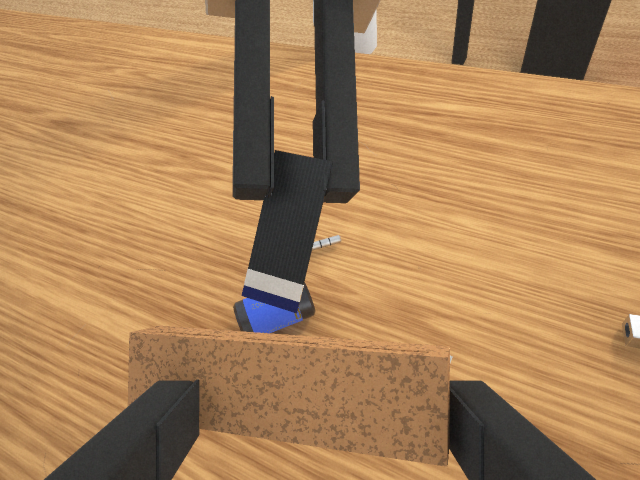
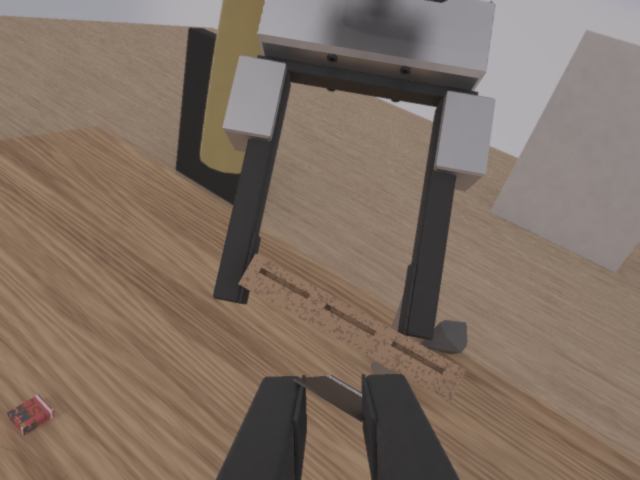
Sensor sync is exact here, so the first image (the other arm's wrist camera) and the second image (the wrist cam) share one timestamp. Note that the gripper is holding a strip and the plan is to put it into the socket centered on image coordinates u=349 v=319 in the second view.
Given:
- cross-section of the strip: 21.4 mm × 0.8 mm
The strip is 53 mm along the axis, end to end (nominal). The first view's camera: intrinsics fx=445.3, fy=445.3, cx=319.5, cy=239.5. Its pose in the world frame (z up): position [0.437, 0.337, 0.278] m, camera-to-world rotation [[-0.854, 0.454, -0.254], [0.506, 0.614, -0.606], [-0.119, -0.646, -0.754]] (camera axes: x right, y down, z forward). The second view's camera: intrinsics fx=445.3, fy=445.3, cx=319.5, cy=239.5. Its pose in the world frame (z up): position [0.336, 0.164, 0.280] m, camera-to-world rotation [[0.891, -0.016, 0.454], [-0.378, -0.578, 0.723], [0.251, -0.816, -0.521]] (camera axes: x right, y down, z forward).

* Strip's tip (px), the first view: [268, 304]
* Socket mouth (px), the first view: [280, 340]
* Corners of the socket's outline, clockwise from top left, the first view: [243, 338], [247, 337], [318, 342], [316, 344]
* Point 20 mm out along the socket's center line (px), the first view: [281, 271]
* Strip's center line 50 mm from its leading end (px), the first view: [301, 163]
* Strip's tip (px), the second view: [355, 390]
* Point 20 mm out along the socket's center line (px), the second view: [352, 322]
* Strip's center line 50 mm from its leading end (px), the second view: [328, 399]
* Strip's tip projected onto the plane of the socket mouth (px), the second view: [354, 386]
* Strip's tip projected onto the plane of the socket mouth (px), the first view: [268, 326]
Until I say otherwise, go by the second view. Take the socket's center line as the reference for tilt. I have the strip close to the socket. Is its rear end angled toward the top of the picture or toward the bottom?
Top
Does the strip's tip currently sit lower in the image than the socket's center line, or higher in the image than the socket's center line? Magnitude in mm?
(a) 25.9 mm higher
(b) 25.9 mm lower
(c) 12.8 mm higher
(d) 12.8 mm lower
b
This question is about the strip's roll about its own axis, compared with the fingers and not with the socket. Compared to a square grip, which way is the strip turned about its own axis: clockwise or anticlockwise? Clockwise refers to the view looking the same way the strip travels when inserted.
Clockwise
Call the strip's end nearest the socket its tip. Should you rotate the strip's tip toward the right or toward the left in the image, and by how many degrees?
Toward the left, 11°
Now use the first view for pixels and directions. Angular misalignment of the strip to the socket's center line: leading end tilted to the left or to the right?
Left
